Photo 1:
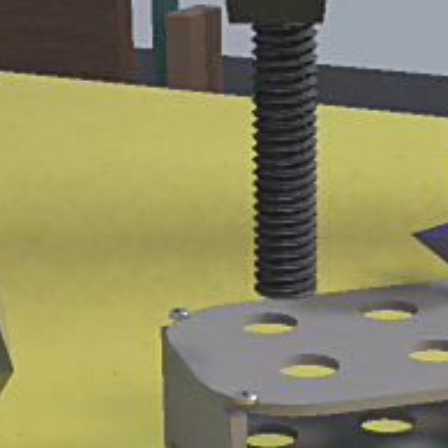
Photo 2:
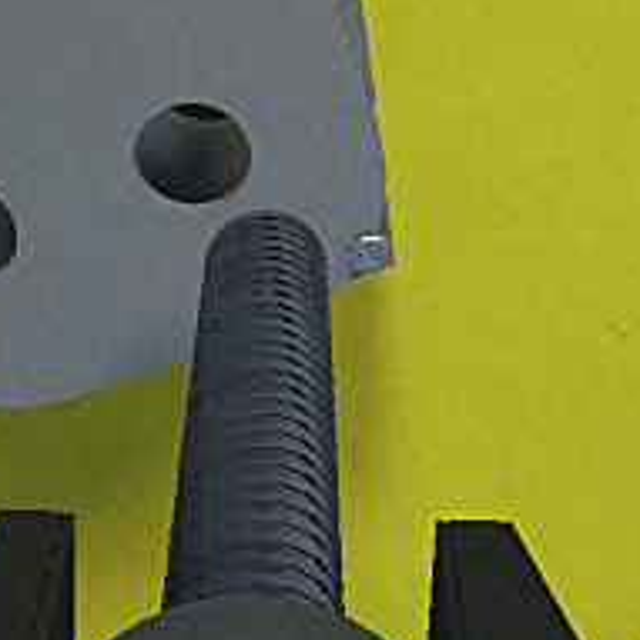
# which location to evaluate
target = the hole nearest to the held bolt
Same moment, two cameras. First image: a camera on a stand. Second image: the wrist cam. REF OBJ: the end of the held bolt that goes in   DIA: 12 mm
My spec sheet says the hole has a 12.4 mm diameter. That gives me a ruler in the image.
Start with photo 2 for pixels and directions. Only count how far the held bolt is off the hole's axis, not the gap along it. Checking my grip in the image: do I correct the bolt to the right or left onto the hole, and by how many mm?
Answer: Left, 8.4 mm
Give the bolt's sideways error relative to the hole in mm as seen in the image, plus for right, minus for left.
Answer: +8.4 mm
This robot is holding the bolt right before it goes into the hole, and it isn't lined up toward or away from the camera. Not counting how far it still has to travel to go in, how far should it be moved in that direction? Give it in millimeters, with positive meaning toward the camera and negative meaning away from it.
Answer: +2.9 mm
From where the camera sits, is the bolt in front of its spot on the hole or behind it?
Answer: behind
